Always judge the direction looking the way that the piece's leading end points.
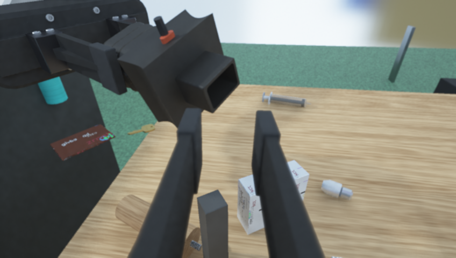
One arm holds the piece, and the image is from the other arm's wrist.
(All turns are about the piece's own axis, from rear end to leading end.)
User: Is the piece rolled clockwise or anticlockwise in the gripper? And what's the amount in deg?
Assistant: clockwise, 18°
